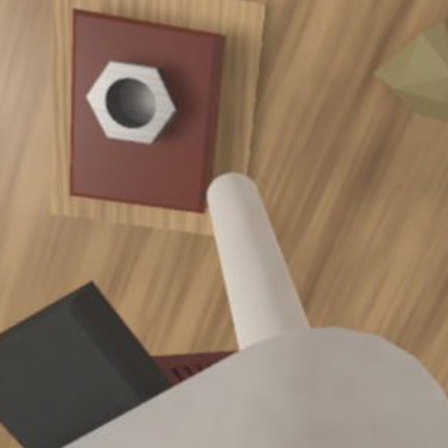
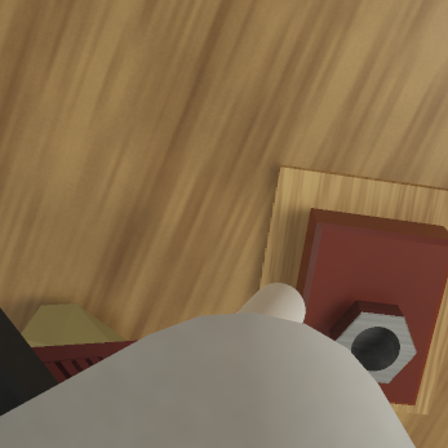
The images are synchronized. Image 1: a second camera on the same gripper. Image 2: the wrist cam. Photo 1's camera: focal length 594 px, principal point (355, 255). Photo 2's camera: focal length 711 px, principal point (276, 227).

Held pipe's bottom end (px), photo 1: (232, 195)
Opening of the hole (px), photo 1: (130, 103)
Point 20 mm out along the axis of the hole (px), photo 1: (111, 108)
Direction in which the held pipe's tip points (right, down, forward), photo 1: [-0.30, -0.52, 0.80]
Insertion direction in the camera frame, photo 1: [-0.08, -0.32, 0.95]
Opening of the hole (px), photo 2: (375, 349)
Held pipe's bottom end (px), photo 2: (278, 309)
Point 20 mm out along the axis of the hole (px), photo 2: (390, 382)
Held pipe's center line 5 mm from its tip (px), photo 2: (275, 313)
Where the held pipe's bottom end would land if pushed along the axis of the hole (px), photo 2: (272, 278)
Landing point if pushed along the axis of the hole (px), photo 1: (240, 181)
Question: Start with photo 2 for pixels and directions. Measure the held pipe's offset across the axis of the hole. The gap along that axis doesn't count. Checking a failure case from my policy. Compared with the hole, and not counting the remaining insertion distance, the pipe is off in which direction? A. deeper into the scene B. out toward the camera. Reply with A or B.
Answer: B
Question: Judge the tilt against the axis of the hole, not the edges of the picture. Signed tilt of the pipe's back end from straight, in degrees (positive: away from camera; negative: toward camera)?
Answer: -17.0°
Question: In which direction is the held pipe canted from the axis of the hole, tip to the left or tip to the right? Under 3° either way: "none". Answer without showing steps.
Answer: Right
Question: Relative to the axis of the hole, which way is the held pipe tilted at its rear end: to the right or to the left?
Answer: Left
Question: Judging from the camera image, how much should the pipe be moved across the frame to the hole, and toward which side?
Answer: 24 mm toward the right
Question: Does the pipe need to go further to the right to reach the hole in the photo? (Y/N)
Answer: Y
